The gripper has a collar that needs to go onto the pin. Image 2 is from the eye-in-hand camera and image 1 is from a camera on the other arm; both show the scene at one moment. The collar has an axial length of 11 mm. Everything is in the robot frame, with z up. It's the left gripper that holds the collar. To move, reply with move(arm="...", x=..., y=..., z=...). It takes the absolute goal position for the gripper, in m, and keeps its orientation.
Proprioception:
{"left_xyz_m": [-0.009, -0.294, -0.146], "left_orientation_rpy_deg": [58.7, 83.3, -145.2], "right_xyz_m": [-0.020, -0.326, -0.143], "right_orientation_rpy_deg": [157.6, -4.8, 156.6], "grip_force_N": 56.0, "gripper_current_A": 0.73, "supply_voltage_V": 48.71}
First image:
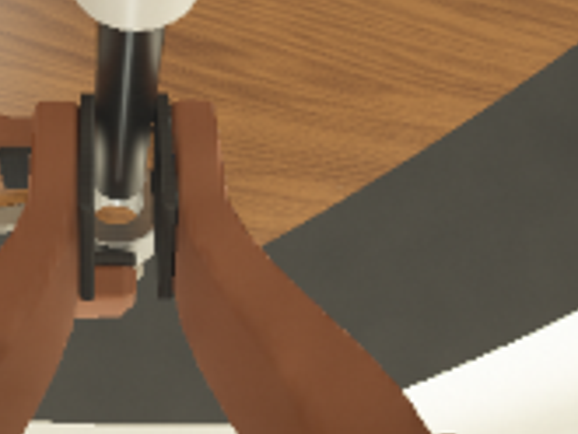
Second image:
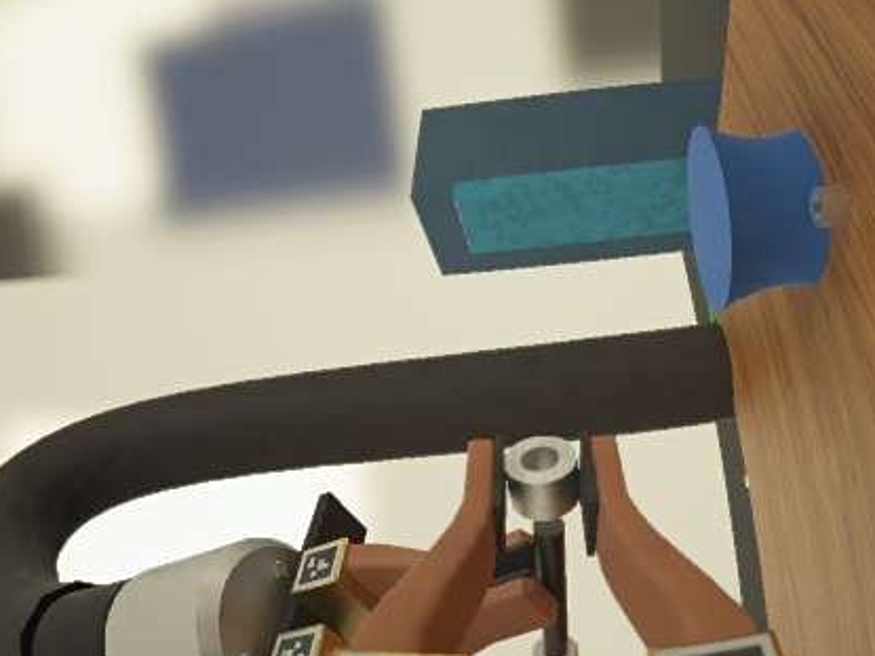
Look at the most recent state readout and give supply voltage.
48.71 V
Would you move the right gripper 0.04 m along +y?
move(arm="right", x=-0.020, y=-0.286, z=-0.143)
